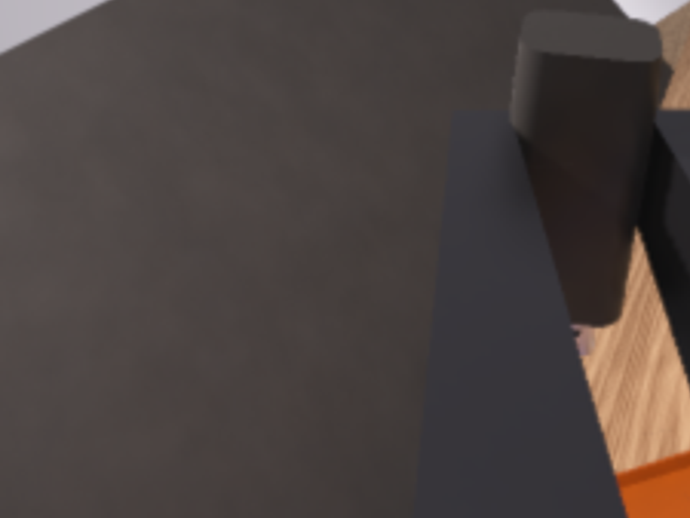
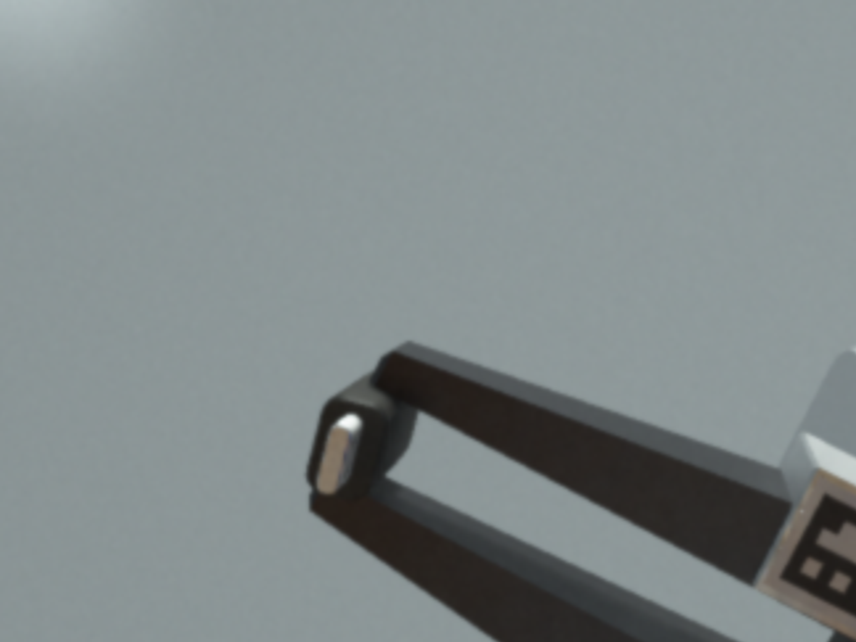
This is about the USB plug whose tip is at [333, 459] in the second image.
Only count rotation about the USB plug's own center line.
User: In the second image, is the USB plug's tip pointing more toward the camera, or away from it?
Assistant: toward
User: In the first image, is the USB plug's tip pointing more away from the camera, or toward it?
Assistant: away
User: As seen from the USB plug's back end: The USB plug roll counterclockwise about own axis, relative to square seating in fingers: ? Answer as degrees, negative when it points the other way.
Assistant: -13
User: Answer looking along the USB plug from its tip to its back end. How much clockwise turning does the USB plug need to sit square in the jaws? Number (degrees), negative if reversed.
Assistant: 13
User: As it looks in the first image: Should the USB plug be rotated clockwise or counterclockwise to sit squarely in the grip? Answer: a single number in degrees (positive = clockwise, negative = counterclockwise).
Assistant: -13
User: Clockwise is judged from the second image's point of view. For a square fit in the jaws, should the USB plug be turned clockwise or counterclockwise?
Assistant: clockwise
